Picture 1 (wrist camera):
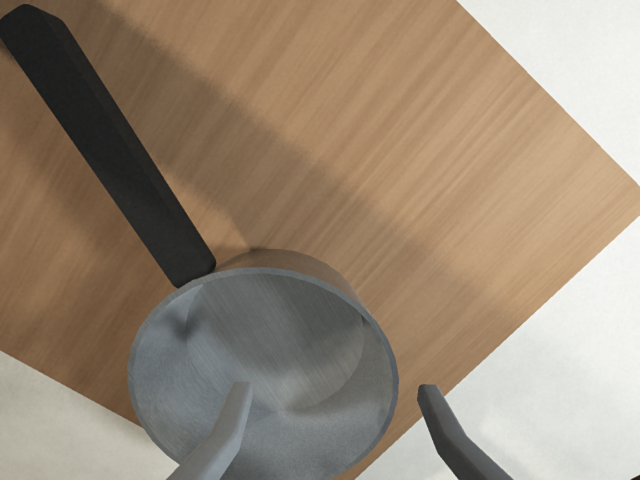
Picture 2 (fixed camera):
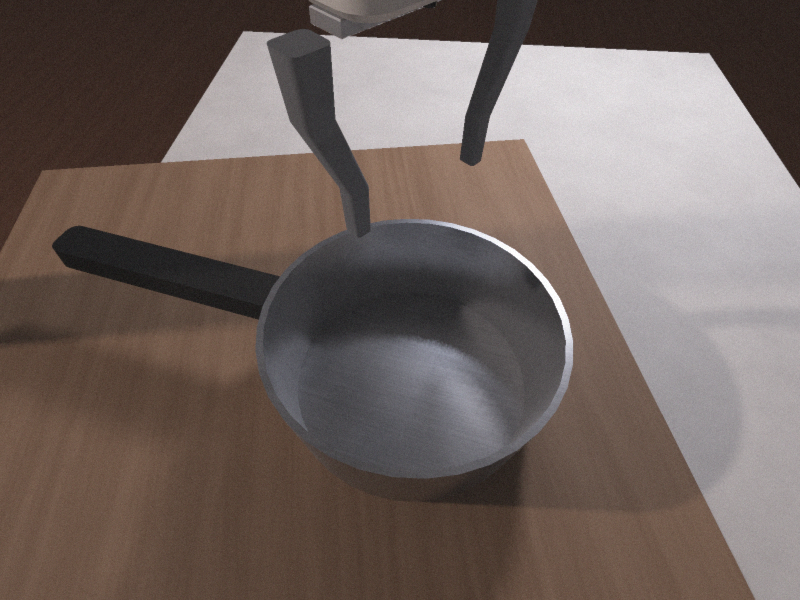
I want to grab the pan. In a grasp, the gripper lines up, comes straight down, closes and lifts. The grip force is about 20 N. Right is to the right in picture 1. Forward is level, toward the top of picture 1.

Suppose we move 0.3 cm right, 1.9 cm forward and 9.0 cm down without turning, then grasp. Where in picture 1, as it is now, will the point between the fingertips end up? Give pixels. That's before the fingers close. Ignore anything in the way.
(333, 271)

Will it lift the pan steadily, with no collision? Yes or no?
No

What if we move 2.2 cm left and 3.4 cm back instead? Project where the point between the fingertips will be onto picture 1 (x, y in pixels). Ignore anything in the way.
(286, 452)

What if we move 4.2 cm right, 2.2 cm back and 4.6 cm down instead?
(401, 365)

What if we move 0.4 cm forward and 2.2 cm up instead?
(338, 427)

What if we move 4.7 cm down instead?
(331, 332)

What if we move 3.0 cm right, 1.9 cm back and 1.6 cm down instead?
(392, 400)

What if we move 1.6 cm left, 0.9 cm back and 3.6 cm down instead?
(301, 358)
